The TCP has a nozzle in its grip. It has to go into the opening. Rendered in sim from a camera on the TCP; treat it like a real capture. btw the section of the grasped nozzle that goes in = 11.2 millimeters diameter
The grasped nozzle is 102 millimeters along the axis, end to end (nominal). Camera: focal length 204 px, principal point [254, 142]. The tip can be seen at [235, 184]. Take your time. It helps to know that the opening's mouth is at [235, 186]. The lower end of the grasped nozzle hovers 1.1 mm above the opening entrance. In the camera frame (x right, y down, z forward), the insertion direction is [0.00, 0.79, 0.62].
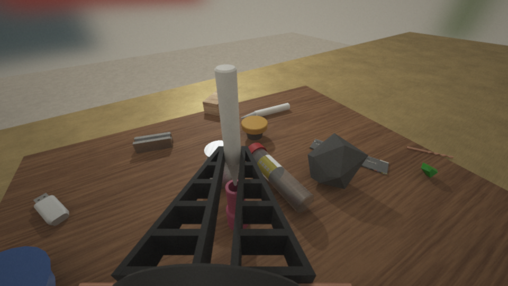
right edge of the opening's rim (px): [241, 185]
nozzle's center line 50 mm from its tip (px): [231, 139]
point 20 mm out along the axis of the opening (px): [233, 170]
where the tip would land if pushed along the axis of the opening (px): [235, 185]
